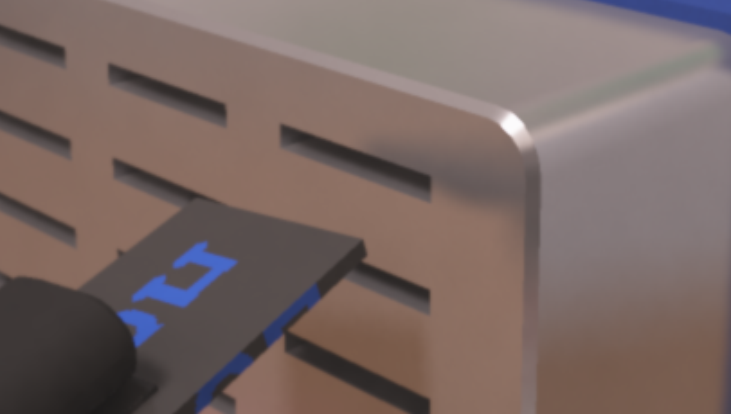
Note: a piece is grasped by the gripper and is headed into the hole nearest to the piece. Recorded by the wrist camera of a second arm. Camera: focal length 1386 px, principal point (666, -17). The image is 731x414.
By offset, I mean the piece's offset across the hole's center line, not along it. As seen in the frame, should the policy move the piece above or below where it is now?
Above
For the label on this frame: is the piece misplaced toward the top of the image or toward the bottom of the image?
Bottom
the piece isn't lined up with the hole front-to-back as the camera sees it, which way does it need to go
forward, toward the camera
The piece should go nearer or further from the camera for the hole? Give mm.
Nearer, 2.0 mm.
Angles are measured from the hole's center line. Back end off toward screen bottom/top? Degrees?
Toward screen bottom, 18°
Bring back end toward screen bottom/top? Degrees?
Toward screen top, 18°
